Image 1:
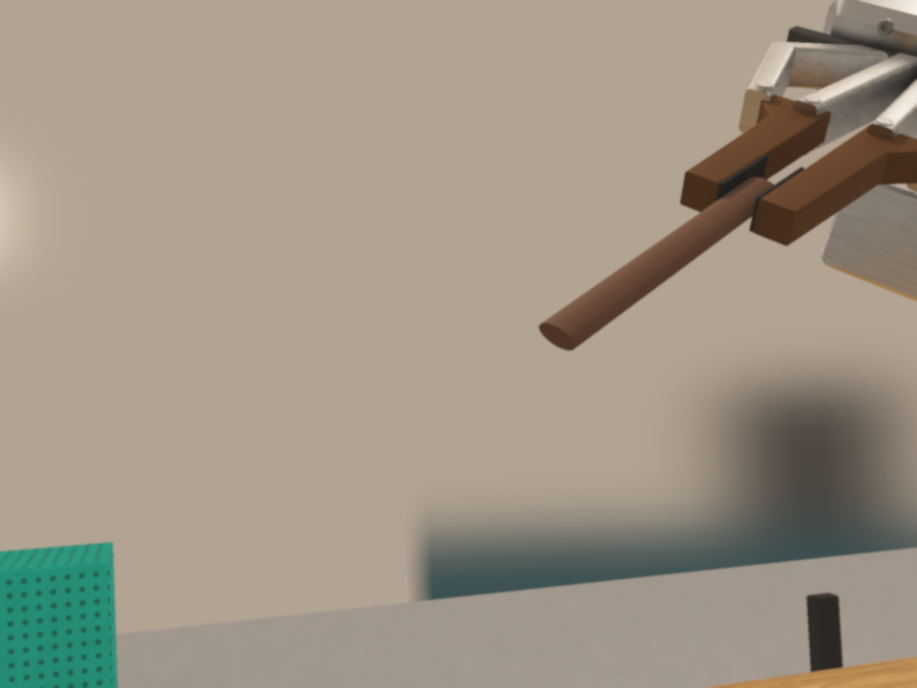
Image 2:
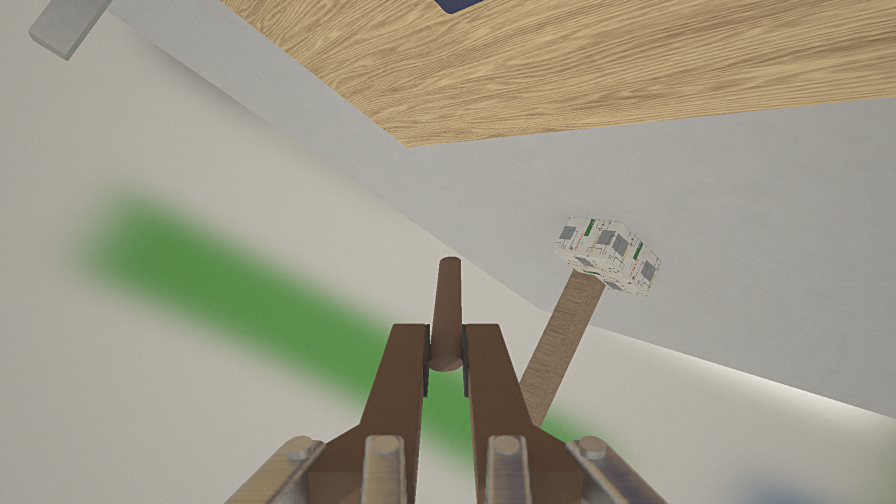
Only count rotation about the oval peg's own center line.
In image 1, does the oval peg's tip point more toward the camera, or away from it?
Toward
